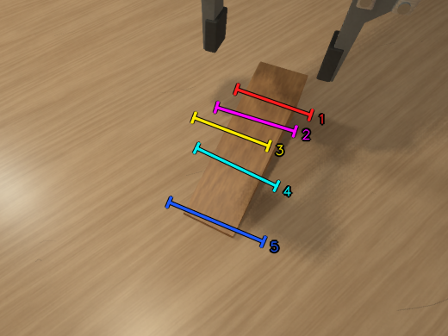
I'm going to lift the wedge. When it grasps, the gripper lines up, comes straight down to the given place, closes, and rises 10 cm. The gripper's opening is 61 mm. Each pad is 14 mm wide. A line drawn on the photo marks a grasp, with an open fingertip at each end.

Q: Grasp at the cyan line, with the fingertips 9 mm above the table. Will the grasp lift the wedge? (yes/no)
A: yes
